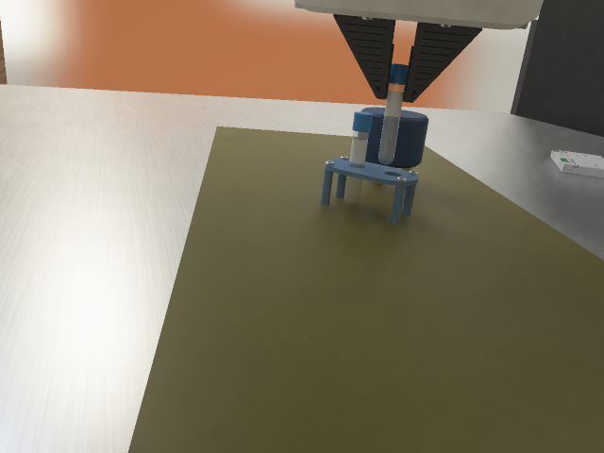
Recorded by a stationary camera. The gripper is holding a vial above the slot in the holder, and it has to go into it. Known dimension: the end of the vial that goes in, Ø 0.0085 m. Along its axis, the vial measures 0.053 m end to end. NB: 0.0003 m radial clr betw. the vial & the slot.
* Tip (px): (385, 164)
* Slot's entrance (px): (393, 173)
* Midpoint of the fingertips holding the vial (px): (394, 97)
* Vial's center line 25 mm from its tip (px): (391, 118)
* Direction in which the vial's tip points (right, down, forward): [-0.12, 0.97, 0.20]
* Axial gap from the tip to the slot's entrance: 3.8 mm
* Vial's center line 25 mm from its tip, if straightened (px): (392, 118)
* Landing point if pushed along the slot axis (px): (384, 171)

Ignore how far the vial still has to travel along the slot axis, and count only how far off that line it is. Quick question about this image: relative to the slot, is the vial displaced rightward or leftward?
It's displaced leftward.

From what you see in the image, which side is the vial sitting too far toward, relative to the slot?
The left

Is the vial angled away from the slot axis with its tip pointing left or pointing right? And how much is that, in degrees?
0°

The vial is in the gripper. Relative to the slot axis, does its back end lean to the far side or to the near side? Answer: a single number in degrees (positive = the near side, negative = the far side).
-9

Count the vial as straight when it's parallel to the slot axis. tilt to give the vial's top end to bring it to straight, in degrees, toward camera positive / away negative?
+9°

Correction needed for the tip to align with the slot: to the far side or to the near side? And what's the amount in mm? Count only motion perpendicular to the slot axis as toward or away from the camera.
Can't tell exactly from this view: probably between 10.0 mm to the near side and 0.0 mm. A closer look or another angle would help.
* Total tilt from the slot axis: 9°
